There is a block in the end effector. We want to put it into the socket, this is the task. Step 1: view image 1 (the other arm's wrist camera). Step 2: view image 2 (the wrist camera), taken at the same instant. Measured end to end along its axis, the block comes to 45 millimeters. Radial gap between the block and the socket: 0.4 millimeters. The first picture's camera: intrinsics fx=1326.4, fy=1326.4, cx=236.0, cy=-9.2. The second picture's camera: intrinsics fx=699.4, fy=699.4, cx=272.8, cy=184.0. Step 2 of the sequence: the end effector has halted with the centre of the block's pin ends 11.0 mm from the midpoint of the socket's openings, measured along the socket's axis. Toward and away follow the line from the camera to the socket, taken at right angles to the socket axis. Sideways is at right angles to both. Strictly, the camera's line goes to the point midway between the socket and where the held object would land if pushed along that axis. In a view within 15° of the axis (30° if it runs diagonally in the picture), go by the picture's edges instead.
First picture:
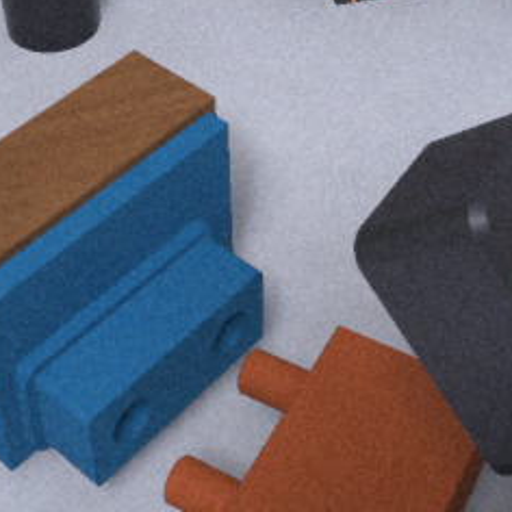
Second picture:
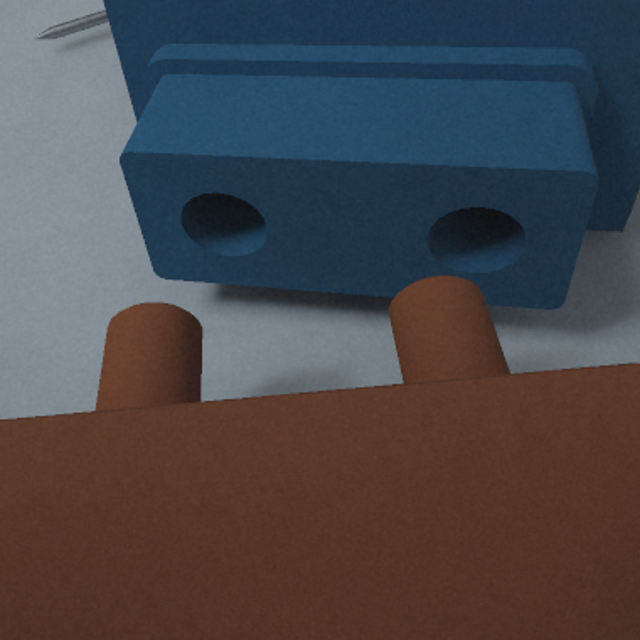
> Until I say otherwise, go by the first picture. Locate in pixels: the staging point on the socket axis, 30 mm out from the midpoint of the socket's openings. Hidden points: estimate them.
(305, 468)
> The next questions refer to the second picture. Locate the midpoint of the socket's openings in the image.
(345, 233)
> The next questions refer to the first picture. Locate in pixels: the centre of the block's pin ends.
(212, 421)
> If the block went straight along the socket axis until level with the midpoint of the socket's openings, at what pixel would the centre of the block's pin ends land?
(168, 388)
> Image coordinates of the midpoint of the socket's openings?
(182, 376)
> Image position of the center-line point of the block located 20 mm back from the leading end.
(310, 468)
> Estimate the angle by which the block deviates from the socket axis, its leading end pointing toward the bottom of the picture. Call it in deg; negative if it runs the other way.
11
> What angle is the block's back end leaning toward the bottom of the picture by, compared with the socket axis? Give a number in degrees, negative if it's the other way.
-11
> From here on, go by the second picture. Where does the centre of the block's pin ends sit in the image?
(294, 314)
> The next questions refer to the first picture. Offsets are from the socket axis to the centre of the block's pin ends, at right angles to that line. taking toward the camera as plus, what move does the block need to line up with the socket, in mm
-2 mm
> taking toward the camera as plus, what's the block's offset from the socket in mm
+2 mm
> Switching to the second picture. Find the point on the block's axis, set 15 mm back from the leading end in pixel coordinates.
(309, 469)
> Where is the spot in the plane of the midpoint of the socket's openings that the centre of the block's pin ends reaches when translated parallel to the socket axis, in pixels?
(310, 231)
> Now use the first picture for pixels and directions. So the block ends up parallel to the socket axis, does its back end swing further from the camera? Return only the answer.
no
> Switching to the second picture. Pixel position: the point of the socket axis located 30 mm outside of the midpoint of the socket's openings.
(304, 526)
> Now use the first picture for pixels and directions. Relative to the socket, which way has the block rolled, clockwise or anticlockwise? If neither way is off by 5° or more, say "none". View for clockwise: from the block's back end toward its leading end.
none
